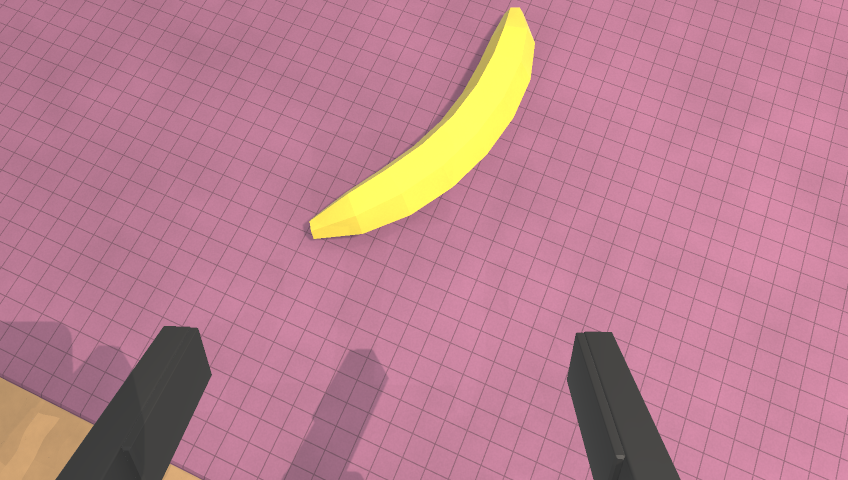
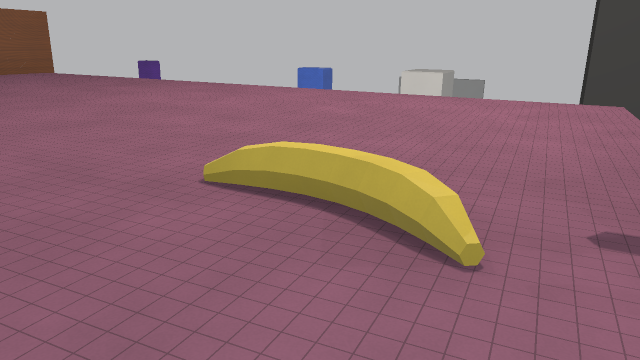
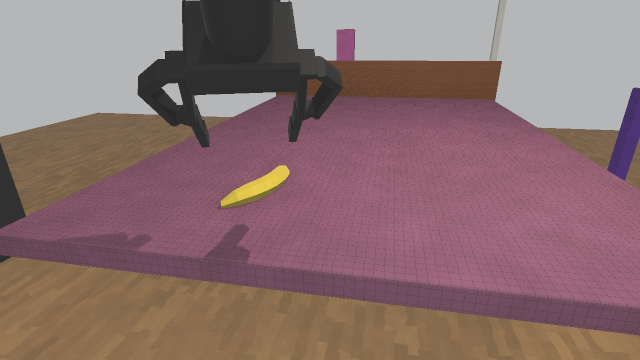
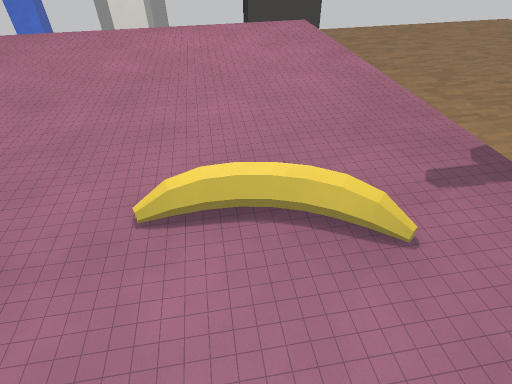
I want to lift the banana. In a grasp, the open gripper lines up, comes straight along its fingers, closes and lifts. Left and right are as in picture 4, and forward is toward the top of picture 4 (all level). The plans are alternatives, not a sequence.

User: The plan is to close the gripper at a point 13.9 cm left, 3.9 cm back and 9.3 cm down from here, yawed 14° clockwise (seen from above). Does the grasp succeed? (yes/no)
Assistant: yes

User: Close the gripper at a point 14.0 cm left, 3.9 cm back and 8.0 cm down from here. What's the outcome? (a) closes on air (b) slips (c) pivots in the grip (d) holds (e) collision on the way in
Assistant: b

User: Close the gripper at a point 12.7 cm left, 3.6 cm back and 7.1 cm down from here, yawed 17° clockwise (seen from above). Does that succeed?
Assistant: No

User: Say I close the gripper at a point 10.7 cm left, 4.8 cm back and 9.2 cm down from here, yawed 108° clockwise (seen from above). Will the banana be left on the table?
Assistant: Yes.

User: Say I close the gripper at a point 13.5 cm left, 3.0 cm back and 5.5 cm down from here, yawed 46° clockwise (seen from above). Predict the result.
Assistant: The fingers miss it, and close on air.

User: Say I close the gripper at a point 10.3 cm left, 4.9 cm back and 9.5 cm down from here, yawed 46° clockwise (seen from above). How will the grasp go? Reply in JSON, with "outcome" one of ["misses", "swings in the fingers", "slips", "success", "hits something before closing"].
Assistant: {"outcome": "success"}

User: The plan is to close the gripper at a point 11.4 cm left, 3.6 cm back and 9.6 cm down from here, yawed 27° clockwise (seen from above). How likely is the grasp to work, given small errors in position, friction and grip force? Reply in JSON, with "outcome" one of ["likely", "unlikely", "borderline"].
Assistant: {"outcome": "likely"}

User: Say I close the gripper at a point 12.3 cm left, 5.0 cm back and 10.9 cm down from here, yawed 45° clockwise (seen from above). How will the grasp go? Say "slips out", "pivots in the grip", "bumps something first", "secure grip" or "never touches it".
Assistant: bumps something first

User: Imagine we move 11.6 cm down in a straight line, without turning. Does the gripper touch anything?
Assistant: Yes.

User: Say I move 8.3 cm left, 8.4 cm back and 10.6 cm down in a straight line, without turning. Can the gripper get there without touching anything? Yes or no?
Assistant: No
